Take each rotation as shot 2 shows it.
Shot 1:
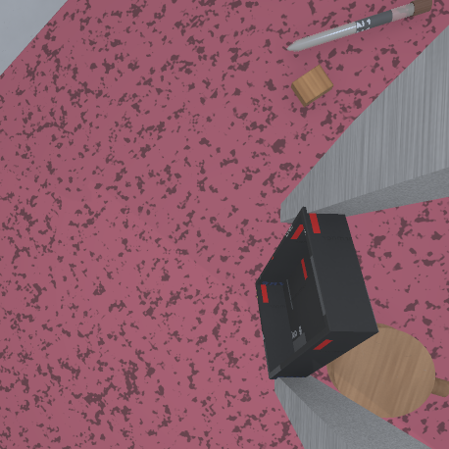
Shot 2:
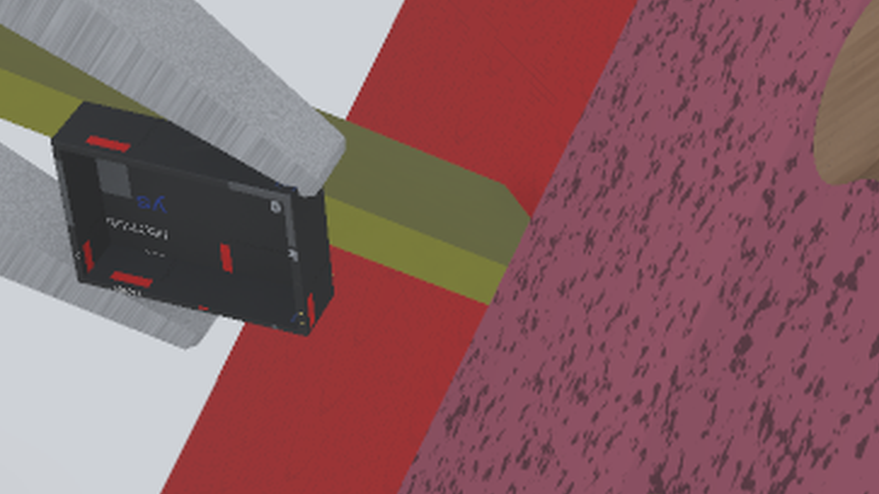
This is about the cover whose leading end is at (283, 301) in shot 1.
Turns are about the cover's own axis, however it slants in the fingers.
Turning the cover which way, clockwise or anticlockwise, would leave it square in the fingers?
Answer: Clockwise
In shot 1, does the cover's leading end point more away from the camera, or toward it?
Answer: Toward
